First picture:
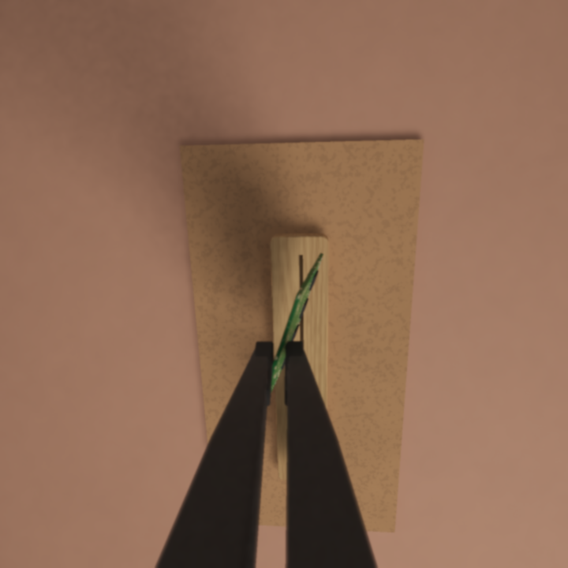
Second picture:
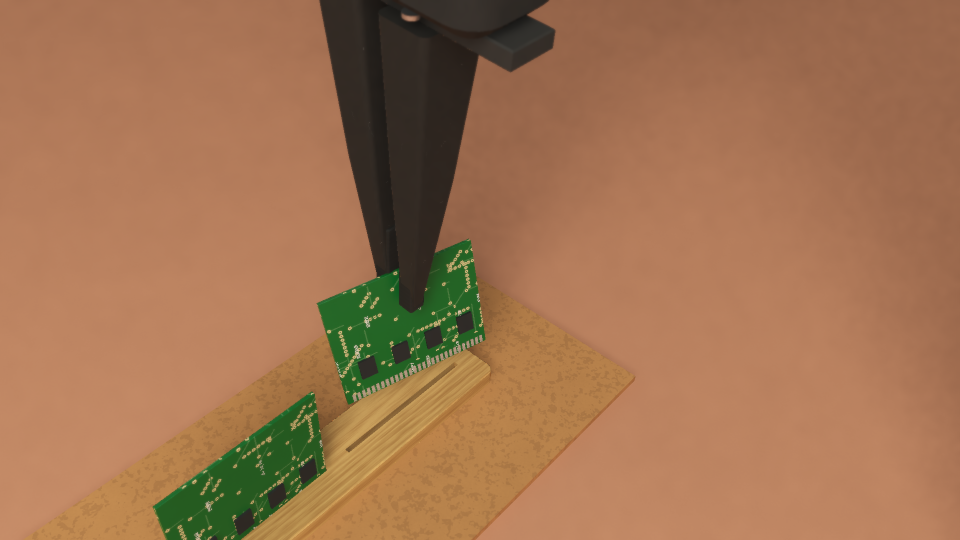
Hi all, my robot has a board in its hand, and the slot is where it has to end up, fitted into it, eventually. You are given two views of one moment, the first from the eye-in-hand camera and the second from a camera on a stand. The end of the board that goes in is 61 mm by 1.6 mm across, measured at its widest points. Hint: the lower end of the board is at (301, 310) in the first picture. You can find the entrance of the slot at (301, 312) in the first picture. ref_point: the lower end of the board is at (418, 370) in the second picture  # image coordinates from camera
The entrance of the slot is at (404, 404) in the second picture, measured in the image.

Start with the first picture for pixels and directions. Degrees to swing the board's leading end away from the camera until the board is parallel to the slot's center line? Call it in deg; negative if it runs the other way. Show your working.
Leading end at (301, 310)
50 mm back along its center line: (274, 364)
If it were straight, that would be at (295, 360)
The difference has a component of 8.1 px away from the camera
At about 2.42 px/mm, that's 8.1 / 2.42 = 3.3 mm
Its back end leans asin(3.3 / 50) = 4° that way, so its leading end points toward the camera
Answer: +4
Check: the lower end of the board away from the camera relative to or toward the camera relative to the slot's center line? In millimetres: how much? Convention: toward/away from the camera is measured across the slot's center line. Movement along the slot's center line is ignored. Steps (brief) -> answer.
The first picture: leading end at (301, 310), slot at (301, 312)
The second picture: leading end at (418, 370), slot at (404, 404)
Let g be the gap along the axis, d the offset away from the first picture's camera, and s the offset to the right in the first picture
s ≈ 0.1 mm
In the first picture it looks -1.0 mm out along the axis: 0.37 g + 0.93 d = -1.0
In the second picture it looks 13.1 mm out along the axis: 0.63 g - 0.45 d - 0.63 s = 13.1
Solving: g = 15.7 mm, d = -7.3 mm
Answer: Toward, 7.3 mm
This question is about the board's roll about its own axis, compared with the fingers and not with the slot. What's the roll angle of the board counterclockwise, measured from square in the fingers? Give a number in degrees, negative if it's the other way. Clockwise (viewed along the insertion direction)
-18
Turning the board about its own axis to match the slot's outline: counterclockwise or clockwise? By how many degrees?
Counterclockwise, 19°
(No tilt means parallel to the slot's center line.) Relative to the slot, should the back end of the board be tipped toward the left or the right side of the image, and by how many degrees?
Toward the right side, 9 degrees
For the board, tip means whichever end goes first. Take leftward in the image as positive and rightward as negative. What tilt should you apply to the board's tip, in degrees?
9°
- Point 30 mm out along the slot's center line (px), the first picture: (298, 336)
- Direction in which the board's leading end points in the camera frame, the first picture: [0.24, -0.35, 0.91]
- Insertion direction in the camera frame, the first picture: [0.09, -0.31, 0.95]
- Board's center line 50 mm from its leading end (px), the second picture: (396, 272)
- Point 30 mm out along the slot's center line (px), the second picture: (402, 355)
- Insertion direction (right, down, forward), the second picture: [-0.04, 0.74, 0.67]
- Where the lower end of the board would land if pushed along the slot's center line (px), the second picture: (418, 396)
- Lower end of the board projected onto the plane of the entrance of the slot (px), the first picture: (303, 299)
